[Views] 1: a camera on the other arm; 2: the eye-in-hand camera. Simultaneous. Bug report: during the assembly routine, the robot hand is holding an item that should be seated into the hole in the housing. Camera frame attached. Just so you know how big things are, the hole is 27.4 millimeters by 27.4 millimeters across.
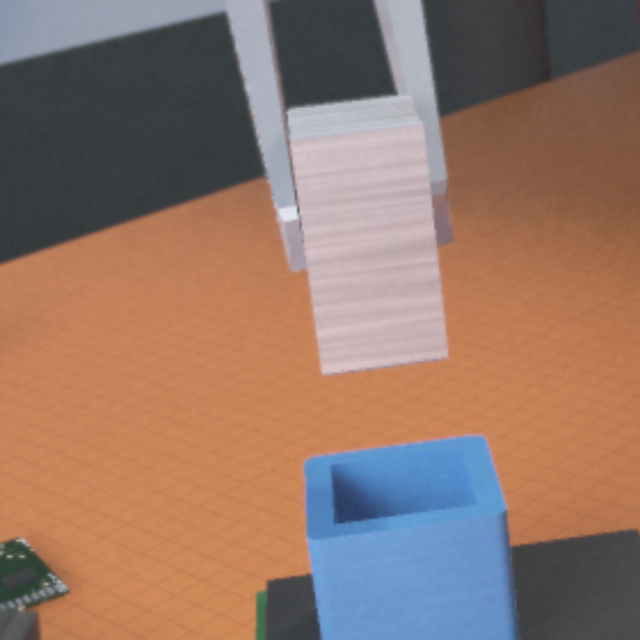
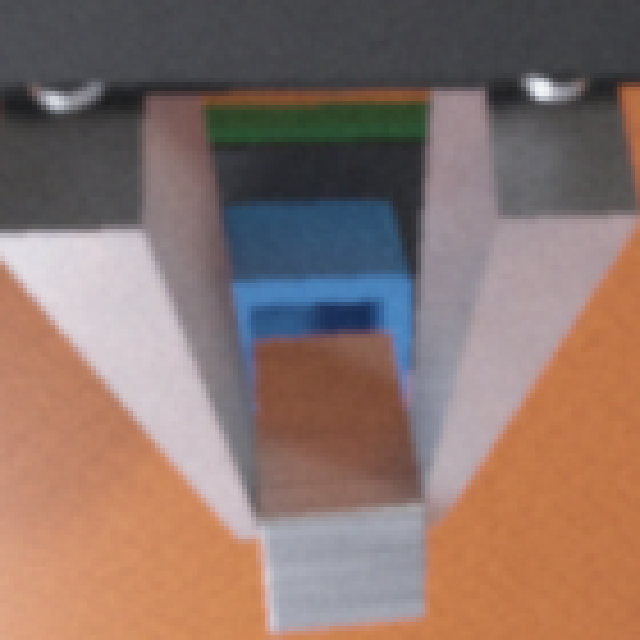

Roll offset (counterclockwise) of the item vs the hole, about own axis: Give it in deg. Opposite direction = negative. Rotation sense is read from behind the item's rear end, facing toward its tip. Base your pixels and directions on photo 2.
1
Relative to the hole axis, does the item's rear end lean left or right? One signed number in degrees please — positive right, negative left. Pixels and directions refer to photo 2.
0
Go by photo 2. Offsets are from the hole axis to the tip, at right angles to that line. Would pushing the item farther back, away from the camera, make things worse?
No
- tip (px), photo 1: (381, 346)
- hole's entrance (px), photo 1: (400, 484)
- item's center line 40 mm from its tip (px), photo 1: (357, 151)
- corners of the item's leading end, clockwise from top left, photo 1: (321, 333), (432, 319), (445, 359), (325, 375)
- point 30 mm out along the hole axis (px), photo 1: (383, 343)
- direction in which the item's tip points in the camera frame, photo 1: [0.10, 0.93, 0.35]
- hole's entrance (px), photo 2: (319, 359)
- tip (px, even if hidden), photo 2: (324, 388)
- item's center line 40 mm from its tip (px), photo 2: (343, 540)
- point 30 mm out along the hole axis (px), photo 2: (330, 448)
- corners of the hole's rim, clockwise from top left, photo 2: (248, 306), (385, 299), (384, 407), (257, 415)
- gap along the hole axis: 25.5 mm
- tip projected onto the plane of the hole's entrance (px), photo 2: (316, 316)
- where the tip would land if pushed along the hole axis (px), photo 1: (395, 462)
